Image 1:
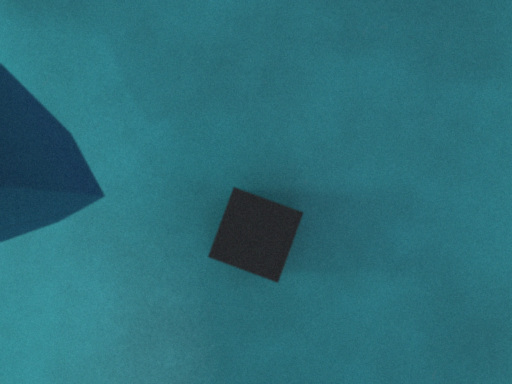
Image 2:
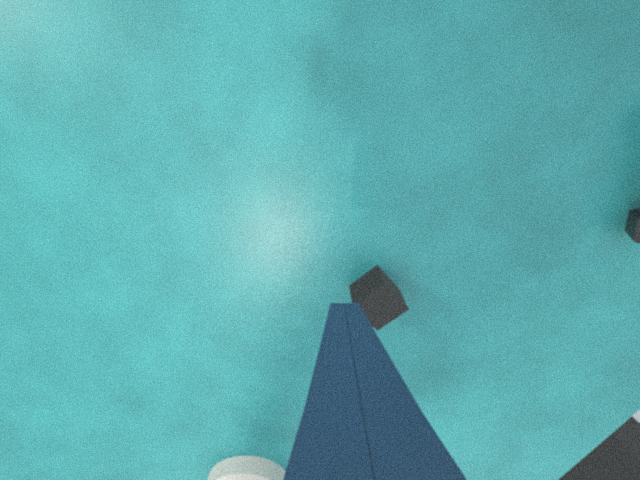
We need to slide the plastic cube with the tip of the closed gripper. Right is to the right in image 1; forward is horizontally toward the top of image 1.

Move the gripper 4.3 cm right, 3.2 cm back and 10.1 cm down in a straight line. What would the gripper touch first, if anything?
The plastic cube
